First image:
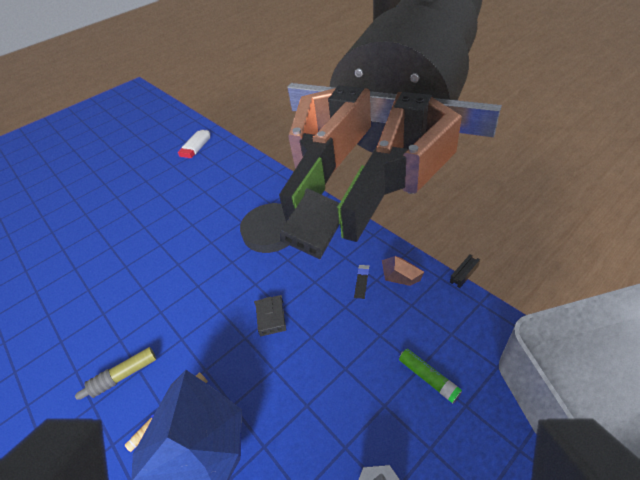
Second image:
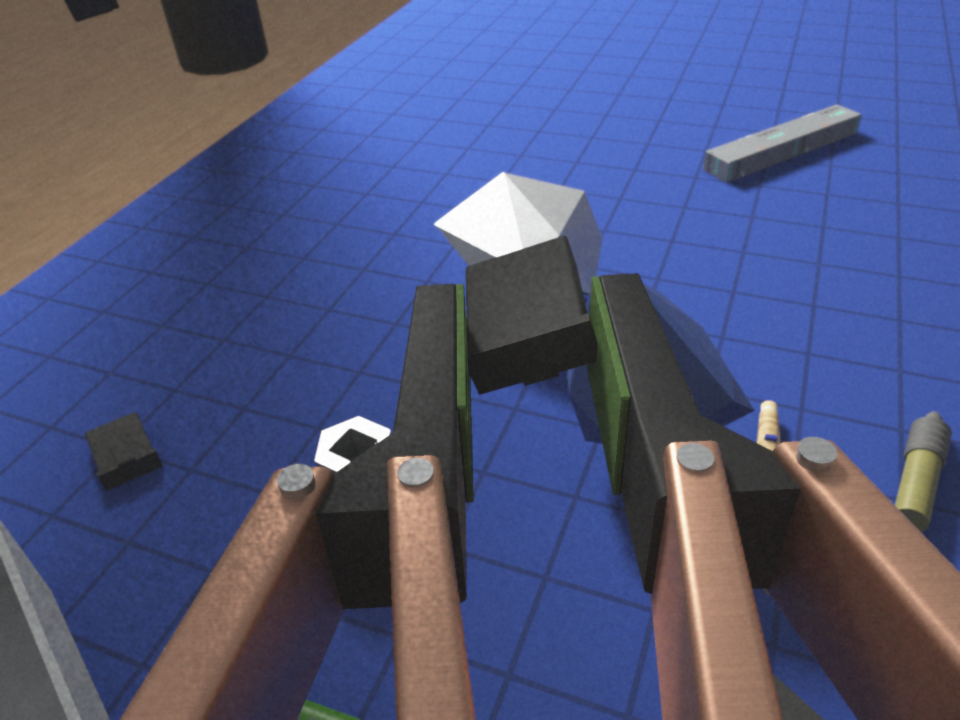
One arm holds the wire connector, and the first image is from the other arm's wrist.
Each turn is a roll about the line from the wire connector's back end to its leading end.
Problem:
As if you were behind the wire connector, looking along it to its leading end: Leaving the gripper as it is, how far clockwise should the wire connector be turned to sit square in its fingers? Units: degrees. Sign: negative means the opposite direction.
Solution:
17

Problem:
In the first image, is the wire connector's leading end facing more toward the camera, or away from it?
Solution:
Toward

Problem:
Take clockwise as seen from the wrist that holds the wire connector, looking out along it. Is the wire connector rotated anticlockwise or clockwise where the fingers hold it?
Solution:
Anticlockwise

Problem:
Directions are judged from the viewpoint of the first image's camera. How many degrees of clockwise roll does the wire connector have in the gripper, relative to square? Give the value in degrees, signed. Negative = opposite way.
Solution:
17

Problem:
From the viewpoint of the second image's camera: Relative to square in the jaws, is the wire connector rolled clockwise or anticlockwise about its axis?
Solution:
Anticlockwise
